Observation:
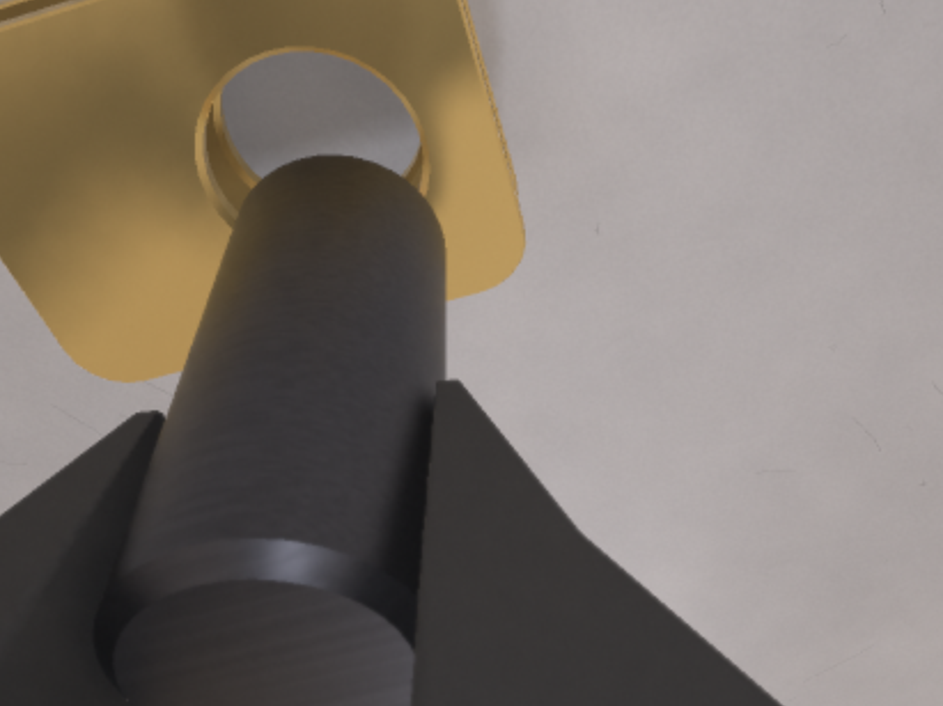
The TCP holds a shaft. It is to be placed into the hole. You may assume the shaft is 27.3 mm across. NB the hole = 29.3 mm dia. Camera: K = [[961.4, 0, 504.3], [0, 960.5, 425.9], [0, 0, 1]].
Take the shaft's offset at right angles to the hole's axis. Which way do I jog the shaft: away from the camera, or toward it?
toward
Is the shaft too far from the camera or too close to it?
Too far from the camera, by 6.0 mm.
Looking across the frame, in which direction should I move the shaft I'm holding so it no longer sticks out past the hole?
To the left.
